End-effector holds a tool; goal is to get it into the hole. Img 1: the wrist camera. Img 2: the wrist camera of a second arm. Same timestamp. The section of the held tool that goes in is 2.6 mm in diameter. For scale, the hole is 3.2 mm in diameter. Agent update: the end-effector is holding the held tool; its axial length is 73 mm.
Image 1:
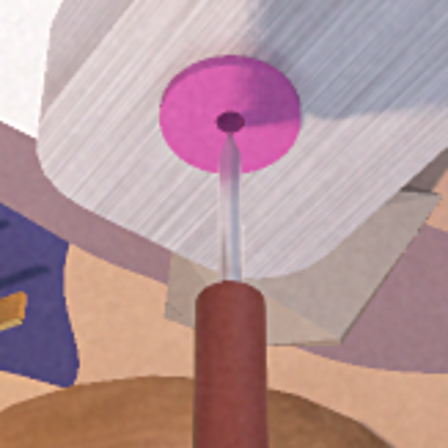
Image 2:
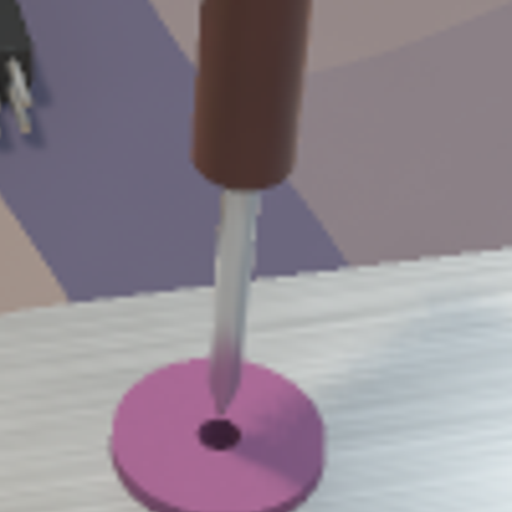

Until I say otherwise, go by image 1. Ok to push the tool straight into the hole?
Yes. It's lined up and straight, so guide it straight in.
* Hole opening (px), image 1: x=230, y=122
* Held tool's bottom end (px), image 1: x=230, y=134
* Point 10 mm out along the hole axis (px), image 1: x=230, y=183
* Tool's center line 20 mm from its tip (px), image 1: x=230, y=264
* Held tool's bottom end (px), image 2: x=221, y=415
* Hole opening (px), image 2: x=219, y=434
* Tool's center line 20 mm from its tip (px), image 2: x=238, y=217
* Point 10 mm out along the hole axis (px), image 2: x=227, y=340
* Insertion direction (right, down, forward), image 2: [-0.07, 0.69, 0.72]
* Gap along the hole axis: 2.1 mm
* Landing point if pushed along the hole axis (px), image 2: x=219, y=434
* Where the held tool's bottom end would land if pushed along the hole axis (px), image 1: x=230, y=122
